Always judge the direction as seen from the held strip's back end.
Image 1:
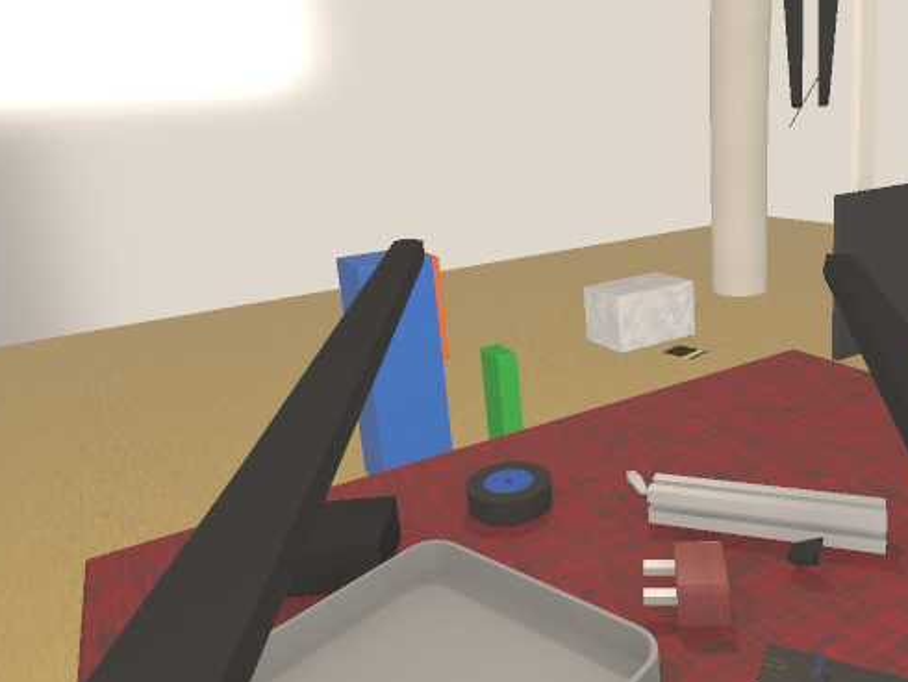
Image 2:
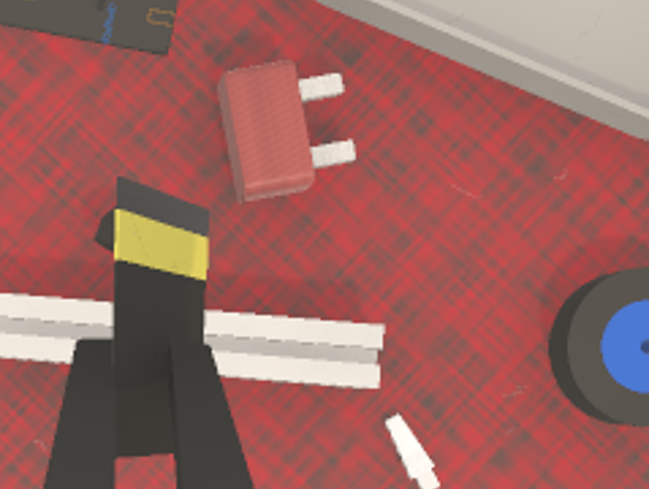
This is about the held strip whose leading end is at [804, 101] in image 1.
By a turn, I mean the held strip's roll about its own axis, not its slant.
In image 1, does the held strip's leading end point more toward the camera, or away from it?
toward
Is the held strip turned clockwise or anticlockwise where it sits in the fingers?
anticlockwise
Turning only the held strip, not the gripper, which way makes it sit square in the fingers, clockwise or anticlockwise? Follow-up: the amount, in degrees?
30 degrees clockwise
